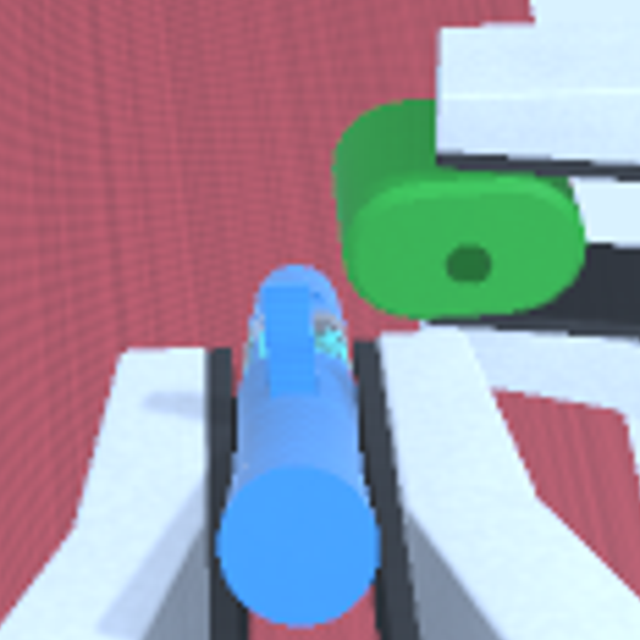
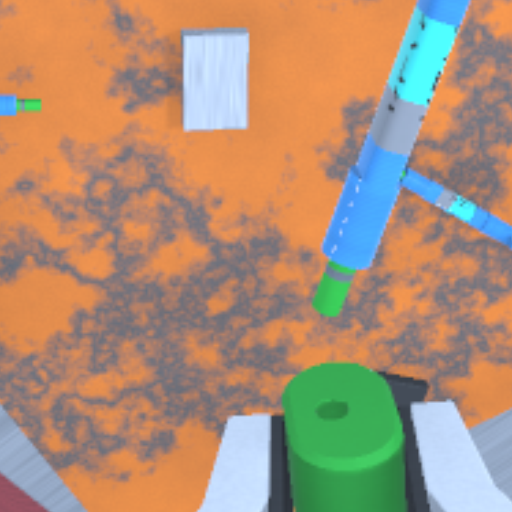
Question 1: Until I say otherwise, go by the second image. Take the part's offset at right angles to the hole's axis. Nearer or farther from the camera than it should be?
farther
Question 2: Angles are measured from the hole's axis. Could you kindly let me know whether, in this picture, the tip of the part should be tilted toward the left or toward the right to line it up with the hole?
The tip should be tilted toward the right.
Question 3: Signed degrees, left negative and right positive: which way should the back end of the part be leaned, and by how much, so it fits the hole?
-23°
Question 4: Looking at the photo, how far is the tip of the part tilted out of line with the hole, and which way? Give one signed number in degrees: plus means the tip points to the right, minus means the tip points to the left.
-23°
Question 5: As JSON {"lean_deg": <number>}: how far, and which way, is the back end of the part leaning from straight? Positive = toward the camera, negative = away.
{"lean_deg": -3}
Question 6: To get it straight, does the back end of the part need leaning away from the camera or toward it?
Toward the camera
